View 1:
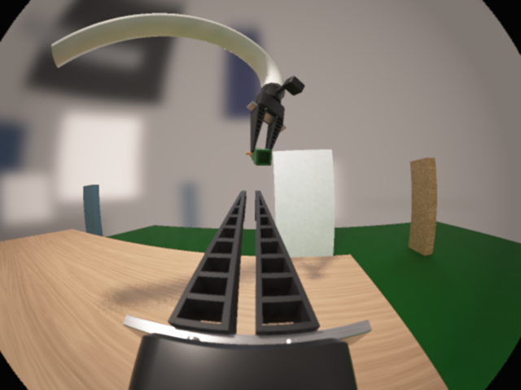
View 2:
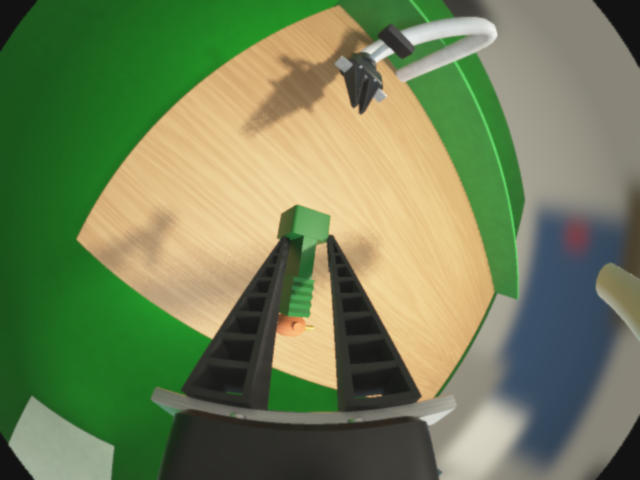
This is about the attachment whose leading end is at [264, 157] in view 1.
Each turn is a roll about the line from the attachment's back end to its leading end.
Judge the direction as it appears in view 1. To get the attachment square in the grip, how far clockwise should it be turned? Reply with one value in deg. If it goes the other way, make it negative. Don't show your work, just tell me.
32
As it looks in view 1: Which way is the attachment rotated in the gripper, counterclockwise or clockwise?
Counterclockwise
